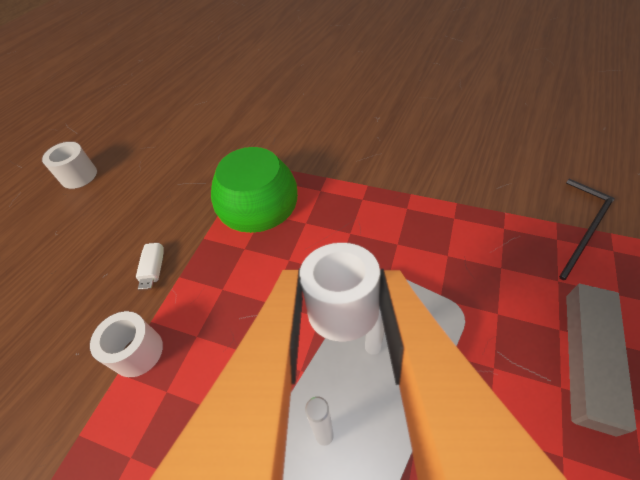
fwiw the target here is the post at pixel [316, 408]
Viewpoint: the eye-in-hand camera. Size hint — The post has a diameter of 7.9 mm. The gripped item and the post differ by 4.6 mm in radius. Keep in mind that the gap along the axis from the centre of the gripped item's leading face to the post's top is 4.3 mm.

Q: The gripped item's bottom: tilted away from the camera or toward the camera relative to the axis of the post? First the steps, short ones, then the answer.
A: If it were straight, the gripped item would be seen about 26° from end-on
It's seen about 35° from end-on
Its back end leans 35 - 26 = 9° away from the camera, so its bottom points toward the camera
Final answer: Toward
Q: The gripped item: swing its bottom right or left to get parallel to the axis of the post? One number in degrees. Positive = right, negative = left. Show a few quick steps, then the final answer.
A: Bottom at [343, 310]
20 mm back along its center line: [339, 274]
If it were straight, that would be at [342, 283]
The difference has a component of 1.8 px left
At about 3.05 px/mm, that's 1.8 / 3.05 = 0.6 mm
Its back end leans asin(0.6 / 20) = 2° that way, so its bottom points right
Final answer: -2
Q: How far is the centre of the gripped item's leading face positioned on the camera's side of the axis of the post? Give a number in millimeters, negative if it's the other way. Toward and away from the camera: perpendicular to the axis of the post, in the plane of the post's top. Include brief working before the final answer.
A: Bottom at [343, 310], post at [316, 408]
Gap along the axis ≈ 4.3 mm
Pushed straight on, it lands at [343, 315]
Its miss has a component of 89.5 px away from the camera
Scale that way ≈ 2.82 px/mm
Offset = 89.5 / 2.82 = 31.7 mm
Final answer: -31.7
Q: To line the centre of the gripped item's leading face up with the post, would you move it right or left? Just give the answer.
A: Left
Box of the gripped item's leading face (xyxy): [308, 282, 379, 341]
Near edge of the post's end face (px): [317, 419]
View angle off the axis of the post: 13 degrees
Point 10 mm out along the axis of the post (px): [314, 401]
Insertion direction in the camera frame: [0.06, 0.59, 0.80]
